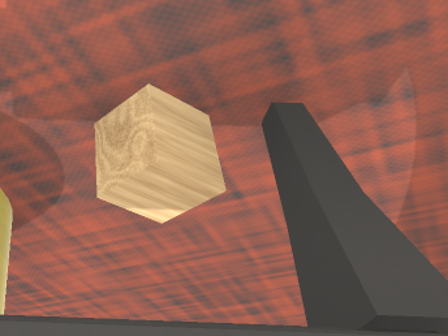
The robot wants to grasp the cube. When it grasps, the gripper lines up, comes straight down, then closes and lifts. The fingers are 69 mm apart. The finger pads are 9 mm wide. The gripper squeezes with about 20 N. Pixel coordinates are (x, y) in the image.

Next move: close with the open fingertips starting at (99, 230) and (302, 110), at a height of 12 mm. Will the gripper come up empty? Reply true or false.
false
